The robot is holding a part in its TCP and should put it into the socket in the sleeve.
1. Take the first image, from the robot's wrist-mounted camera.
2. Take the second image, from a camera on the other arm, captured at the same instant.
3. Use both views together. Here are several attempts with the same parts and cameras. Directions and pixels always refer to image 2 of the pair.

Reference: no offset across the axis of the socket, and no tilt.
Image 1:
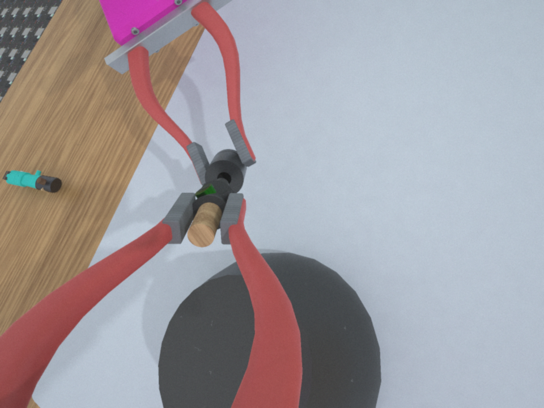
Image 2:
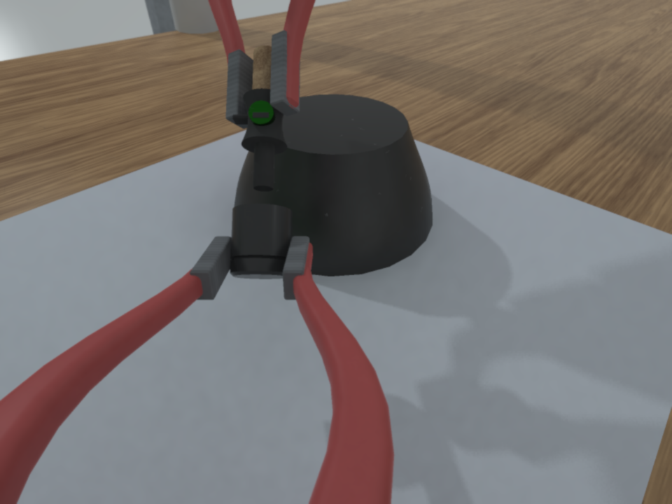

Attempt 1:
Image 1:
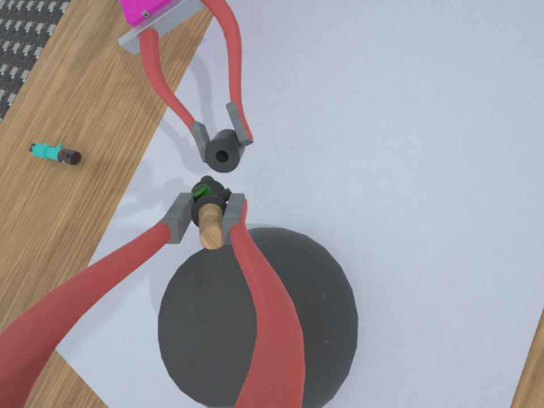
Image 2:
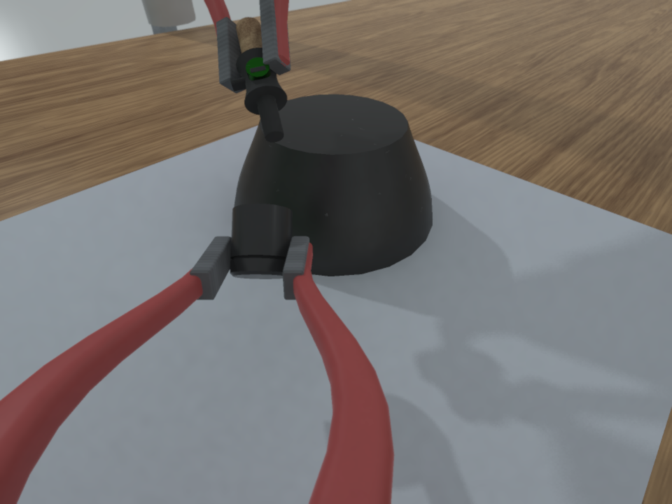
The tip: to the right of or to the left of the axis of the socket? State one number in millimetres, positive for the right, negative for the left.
4

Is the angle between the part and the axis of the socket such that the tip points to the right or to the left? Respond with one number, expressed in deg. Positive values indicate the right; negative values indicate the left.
13

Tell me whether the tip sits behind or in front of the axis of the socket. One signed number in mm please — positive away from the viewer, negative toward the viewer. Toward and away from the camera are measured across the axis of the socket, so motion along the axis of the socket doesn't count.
2

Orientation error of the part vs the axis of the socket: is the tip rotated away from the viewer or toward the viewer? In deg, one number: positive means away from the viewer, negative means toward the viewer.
-11

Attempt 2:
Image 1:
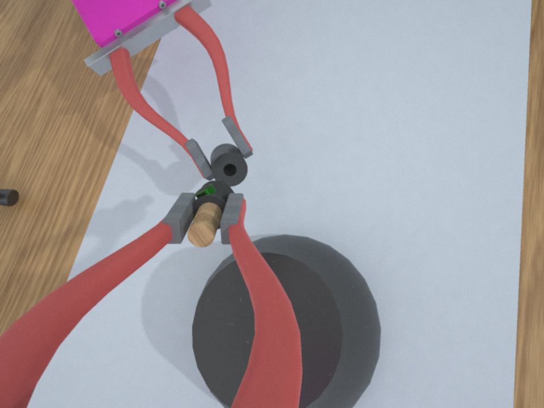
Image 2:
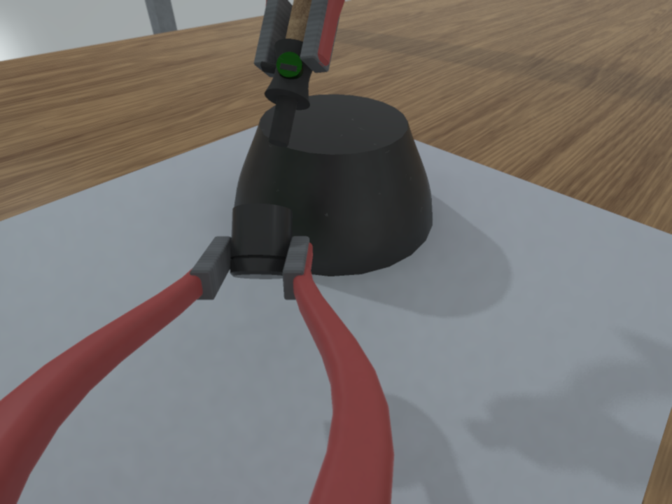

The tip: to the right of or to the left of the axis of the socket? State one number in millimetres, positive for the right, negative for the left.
5

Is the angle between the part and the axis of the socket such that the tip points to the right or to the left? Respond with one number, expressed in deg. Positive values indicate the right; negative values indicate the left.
-10

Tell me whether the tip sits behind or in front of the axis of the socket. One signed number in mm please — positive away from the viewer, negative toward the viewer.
-4

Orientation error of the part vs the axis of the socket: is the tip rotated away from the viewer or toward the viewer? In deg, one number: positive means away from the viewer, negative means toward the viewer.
8
